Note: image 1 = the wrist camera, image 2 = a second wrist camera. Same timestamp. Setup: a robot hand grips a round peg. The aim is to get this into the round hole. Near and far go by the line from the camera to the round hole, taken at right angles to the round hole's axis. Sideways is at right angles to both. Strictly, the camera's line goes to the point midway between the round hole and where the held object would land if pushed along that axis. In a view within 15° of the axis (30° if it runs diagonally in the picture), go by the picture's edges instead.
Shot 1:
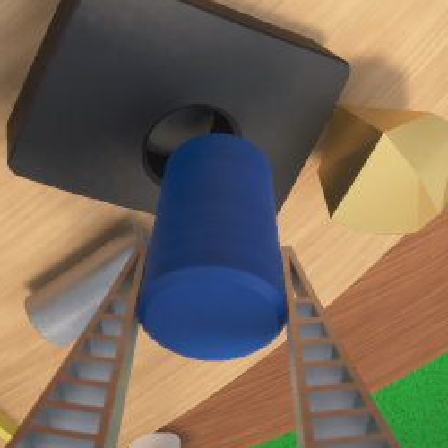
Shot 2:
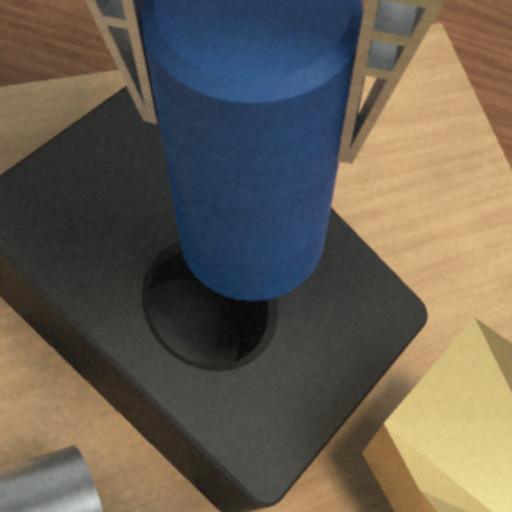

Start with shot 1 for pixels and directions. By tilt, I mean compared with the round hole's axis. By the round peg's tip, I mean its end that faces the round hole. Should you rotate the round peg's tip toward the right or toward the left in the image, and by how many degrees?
Toward the left, 18°

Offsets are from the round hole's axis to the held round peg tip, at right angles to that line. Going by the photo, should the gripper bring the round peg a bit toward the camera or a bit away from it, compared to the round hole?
A bit away from the camera, 4.8 mm.

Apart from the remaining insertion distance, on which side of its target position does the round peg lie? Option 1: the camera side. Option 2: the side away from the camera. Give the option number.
1
